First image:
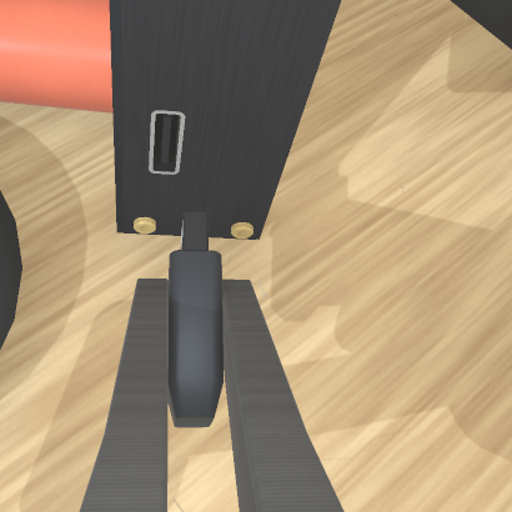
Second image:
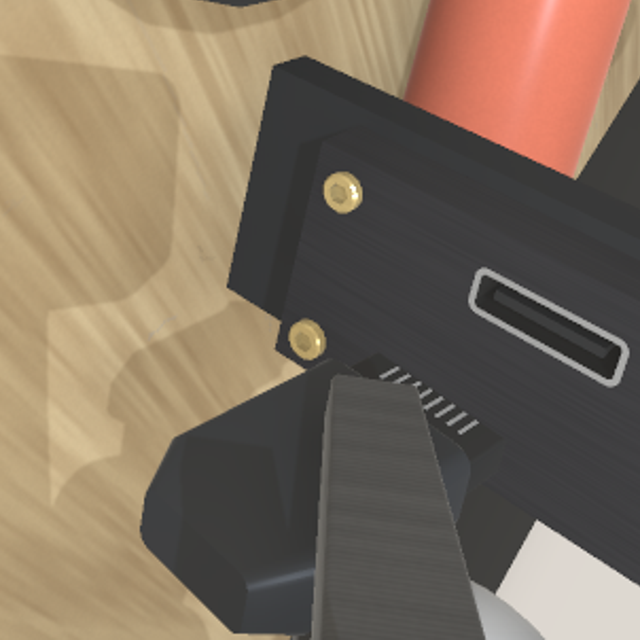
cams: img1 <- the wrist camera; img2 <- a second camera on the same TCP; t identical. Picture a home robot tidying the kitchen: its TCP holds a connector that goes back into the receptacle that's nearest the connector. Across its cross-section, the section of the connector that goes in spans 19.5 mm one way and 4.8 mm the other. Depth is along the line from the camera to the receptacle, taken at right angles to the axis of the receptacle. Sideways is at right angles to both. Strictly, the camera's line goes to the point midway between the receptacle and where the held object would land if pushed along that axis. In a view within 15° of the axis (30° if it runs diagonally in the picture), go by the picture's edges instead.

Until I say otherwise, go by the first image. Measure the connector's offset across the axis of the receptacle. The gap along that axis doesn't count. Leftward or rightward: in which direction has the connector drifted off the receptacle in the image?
Rightward
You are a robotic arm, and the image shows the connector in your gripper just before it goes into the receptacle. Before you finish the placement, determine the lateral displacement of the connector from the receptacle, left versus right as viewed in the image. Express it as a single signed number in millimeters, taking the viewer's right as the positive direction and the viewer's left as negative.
+6.2 mm
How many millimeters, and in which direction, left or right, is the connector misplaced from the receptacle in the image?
6.2 mm, right
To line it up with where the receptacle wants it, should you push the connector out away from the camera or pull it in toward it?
Pull in
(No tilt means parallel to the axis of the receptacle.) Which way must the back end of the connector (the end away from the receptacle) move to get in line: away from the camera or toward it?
Toward it
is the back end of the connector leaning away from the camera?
yes
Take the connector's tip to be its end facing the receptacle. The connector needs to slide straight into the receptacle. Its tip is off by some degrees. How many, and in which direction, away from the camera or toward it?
8 degrees, toward the camera.
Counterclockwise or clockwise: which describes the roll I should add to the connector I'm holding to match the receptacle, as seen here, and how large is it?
Clockwise, 2°.
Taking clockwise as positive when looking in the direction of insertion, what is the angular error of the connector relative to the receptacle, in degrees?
-2°
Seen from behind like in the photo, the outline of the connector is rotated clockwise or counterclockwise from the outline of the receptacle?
counterclockwise
